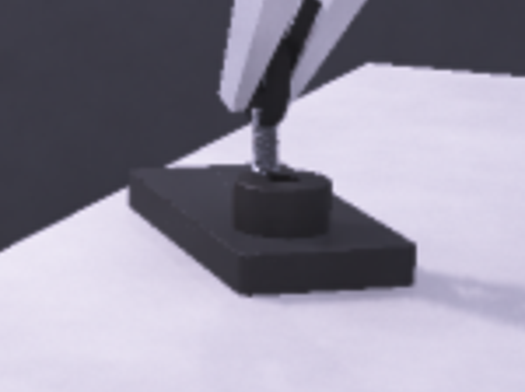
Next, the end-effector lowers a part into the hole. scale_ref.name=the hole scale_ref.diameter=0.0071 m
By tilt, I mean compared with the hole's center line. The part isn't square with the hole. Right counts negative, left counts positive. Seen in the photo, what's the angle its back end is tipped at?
3°
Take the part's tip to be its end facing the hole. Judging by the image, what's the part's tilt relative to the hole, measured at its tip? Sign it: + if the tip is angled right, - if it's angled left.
3°
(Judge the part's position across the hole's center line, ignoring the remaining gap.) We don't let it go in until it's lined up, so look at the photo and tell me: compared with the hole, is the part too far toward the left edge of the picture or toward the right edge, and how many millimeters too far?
Toward the left edge, 4 mm
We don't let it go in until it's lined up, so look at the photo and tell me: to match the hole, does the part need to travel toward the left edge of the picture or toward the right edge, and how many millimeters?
Toward the right edge, 4 mm
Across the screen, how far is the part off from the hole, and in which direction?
4 mm to the left
